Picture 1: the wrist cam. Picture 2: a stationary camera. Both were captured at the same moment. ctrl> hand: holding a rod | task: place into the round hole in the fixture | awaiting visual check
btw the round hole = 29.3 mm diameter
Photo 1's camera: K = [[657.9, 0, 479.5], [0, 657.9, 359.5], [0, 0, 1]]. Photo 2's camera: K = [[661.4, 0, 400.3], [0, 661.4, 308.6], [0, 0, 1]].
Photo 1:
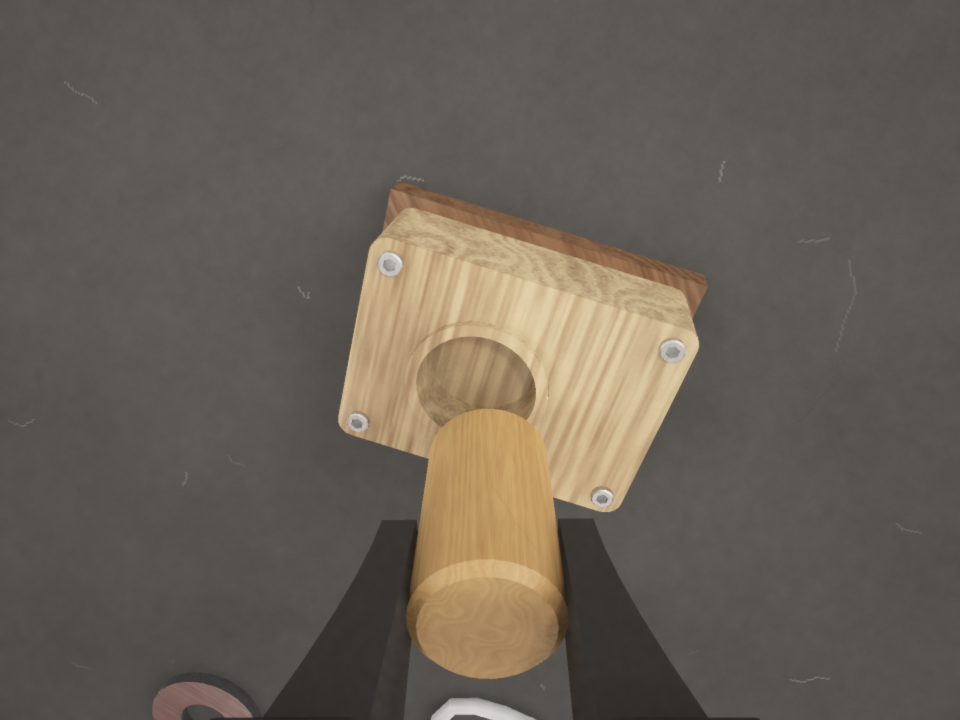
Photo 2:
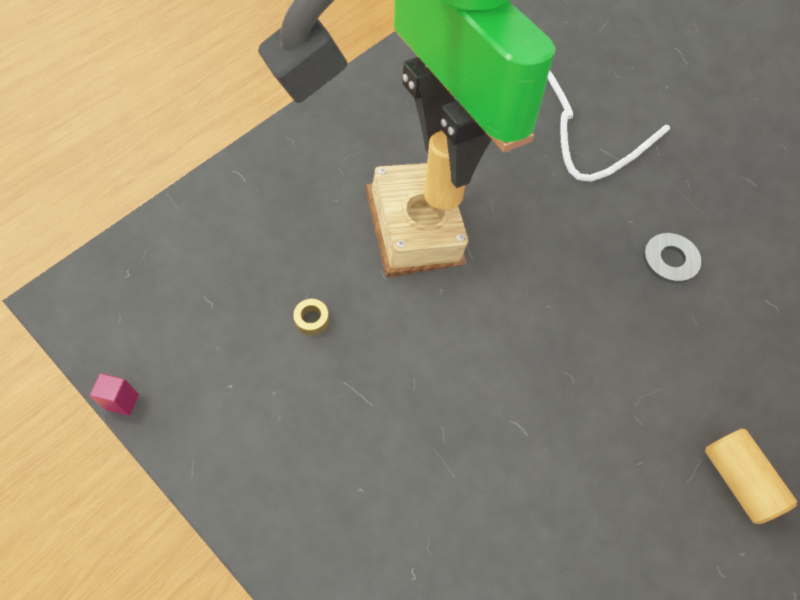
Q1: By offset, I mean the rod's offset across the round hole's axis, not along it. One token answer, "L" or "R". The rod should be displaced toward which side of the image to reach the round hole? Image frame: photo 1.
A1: L
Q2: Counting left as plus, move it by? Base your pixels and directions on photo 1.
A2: 7 mm
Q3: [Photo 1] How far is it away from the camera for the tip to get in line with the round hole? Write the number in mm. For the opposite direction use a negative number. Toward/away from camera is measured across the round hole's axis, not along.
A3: -15
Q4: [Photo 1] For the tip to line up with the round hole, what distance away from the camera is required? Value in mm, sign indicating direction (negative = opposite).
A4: -15
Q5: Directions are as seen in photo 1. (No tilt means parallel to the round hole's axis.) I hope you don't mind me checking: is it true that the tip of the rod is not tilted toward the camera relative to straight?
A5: Yes
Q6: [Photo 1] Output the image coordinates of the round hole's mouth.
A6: (475, 390)
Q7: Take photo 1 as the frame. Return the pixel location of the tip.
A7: (488, 454)
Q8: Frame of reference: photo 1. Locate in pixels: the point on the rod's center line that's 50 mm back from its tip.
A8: (487, 614)
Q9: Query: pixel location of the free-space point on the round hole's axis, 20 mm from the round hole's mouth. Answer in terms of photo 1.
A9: (460, 439)
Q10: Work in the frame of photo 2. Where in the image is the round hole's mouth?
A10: (425, 209)
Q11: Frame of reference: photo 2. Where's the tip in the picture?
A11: (443, 196)
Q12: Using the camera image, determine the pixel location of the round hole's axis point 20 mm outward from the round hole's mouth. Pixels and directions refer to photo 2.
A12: (430, 192)
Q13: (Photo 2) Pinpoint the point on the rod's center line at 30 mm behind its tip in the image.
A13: (447, 167)
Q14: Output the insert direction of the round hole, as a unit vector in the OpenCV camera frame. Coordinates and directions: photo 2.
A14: [-0.14, 0.47, 0.87]
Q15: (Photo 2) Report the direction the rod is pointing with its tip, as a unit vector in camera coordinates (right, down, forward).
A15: [-0.04, 0.56, 0.83]
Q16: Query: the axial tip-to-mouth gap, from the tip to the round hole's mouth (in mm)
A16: 3 mm
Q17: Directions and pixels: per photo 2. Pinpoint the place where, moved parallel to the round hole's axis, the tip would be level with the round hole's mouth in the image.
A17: (442, 199)
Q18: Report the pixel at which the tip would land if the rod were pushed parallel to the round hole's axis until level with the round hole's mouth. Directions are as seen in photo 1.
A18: (490, 447)
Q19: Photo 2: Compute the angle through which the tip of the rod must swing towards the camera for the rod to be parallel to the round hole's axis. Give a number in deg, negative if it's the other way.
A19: -4
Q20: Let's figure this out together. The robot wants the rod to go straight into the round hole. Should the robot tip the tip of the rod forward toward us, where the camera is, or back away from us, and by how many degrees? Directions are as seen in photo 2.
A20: Back away from us, 4 degrees.
